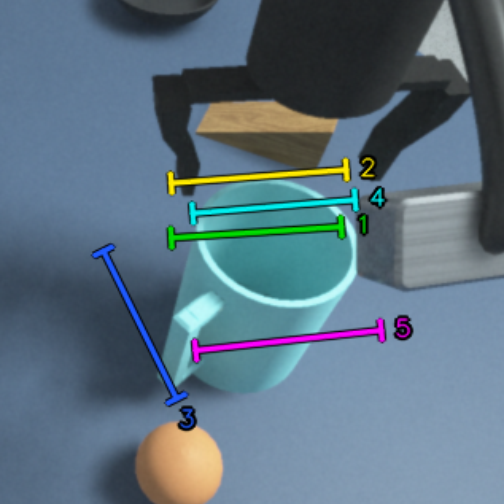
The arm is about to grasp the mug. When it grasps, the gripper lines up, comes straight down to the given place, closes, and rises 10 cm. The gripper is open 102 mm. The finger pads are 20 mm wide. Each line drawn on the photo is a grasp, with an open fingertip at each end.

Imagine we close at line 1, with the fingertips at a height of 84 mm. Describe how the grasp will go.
It's held firmly, and lifts cleanly.
